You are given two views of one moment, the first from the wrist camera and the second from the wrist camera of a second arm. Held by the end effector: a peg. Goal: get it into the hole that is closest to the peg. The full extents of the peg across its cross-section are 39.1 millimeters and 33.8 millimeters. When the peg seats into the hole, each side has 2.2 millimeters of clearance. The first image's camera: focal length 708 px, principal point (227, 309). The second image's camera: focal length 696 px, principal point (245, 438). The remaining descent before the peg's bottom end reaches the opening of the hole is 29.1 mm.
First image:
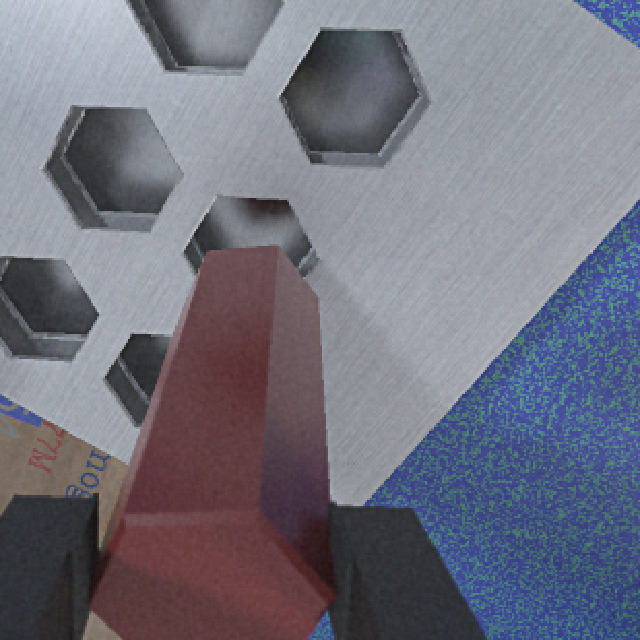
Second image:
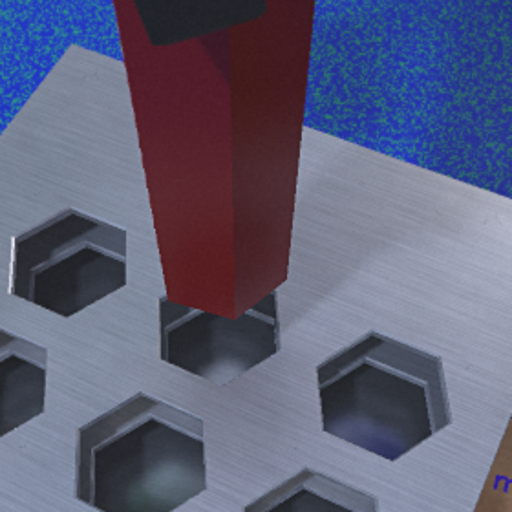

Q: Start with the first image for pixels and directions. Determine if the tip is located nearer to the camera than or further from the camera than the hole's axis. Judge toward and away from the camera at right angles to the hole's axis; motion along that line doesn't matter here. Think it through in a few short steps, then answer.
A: The first image: tip at (249, 301), hole at (249, 257)
The second image: tip at (221, 264), hole at (218, 323)
Let g be the gap along the axis, d the offset away from the first image's camera, and s the offset to the right in the first image
s ≈ 2.4 mm
In the first image it looks 12.3 mm out along the axis: 0.34 g + 0.94 d - 0.01 s = 12.3
In the second image it looks 16.4 mm out along the axis: 0.51 g - 0.18 d + 0.84 s = 16.4
Solving: g = 29.1 mm, d = 2.6 mm
Answer: further
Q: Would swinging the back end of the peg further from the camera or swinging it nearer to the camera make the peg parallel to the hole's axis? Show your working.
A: Tip at (249, 301)
50 mm back along its center line: (235, 396)
If it were straight, that would be at (234, 388)
The difference has a component of 7.1 px further from the camera
At about 3.9 px/mm, that's 7.1 / 3.9 = 1.8 mm
Its back end leans asin(1.8 / 50) = 2° that way, so its tip points nearer to the camera
Answer: nearer
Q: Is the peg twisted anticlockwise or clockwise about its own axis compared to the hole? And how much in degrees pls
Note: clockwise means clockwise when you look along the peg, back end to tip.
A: anticlockwise, 8 degrees
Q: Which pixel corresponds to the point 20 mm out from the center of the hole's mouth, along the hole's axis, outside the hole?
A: (245, 279)
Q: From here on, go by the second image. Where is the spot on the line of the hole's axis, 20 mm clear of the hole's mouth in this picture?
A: (213, 288)
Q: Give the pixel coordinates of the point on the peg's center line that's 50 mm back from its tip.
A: (214, 126)
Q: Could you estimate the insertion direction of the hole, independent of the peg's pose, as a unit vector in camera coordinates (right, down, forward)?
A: [0.03, 0.36, 0.93]
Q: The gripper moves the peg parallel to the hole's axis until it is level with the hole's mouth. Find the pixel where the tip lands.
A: (227, 317)
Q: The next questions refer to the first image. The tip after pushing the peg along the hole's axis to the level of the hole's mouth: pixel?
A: (255, 266)
